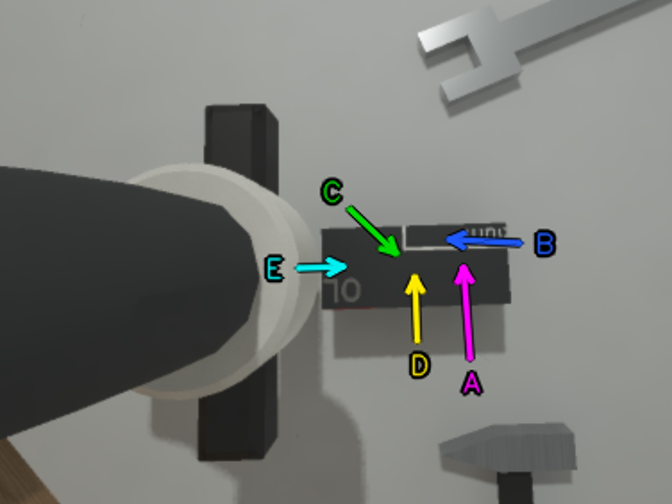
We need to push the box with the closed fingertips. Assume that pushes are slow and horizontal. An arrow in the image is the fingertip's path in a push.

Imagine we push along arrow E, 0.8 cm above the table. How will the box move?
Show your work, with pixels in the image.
The push goes from (298, 268) to (343, 266).
In the image, it goes mostly right.
The center of mass is at (413, 265).
The push's line passes through the center of mass.
Pushing right, through the center of mass, slides it with almost no turn.
Answer: It slides along with almost no turn.
